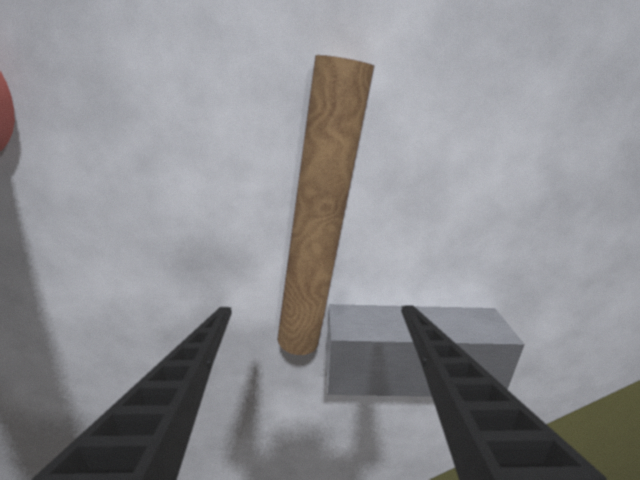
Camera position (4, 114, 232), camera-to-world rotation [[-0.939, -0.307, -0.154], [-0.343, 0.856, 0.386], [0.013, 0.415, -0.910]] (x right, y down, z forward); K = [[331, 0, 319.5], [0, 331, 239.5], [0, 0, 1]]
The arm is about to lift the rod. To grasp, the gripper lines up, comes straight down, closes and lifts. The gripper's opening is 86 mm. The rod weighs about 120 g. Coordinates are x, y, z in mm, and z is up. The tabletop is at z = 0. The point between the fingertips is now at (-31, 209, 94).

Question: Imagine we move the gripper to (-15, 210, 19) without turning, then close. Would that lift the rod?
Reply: Yes
